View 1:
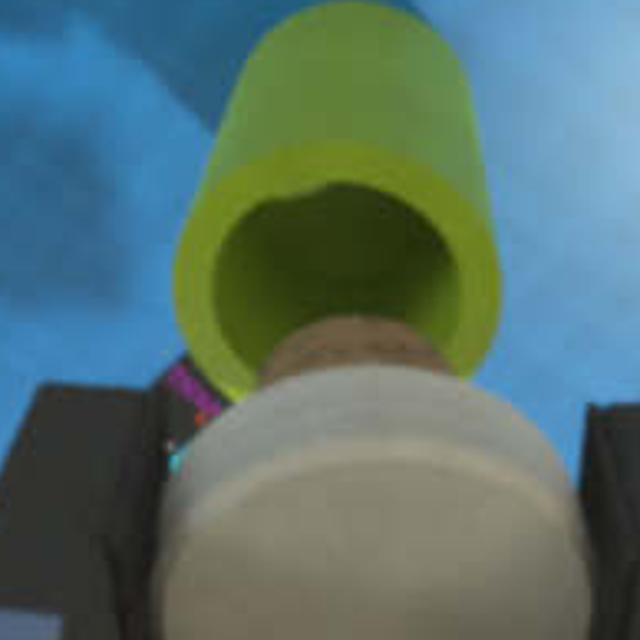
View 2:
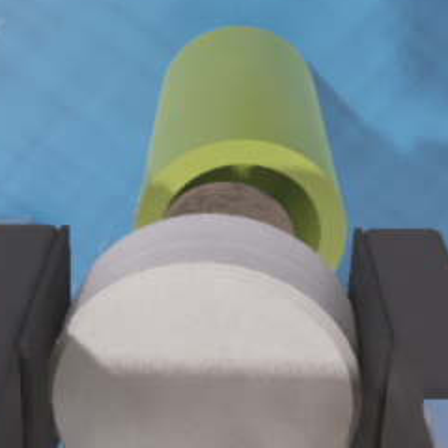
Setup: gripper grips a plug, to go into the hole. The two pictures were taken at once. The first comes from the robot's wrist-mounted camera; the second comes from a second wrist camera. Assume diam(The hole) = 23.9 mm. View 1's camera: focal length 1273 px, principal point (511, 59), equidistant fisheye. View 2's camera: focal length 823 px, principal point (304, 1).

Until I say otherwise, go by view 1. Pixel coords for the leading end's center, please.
(356, 404)
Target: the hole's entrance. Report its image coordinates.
(336, 297)
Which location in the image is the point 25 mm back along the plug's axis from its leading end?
(374, 590)
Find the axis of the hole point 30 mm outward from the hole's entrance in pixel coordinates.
(320, 486)
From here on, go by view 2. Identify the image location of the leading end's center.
(226, 242)
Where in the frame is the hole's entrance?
(240, 235)
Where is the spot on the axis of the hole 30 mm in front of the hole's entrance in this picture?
(243, 385)
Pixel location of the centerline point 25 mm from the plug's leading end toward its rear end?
(207, 377)
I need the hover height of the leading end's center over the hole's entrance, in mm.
10.1 mm
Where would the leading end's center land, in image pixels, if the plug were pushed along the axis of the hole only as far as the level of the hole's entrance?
(227, 203)
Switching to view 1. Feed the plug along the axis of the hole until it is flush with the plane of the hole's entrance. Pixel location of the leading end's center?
(359, 348)
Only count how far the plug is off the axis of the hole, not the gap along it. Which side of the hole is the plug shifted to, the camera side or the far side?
The far side, 5.3 mm.
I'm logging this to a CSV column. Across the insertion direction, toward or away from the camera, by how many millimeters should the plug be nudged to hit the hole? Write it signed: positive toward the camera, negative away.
5.3
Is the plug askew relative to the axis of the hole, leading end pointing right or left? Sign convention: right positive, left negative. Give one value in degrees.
-4
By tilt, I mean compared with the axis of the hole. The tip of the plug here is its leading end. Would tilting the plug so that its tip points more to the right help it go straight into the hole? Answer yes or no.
yes
